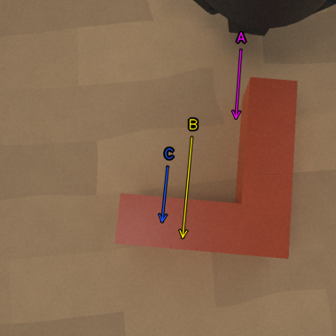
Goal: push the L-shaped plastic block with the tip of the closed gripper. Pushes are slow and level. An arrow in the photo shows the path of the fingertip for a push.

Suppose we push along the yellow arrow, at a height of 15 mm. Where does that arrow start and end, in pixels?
From (191, 137) to (182, 237)

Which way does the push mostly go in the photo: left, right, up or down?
down

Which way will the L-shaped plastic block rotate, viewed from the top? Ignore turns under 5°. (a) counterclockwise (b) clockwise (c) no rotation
a
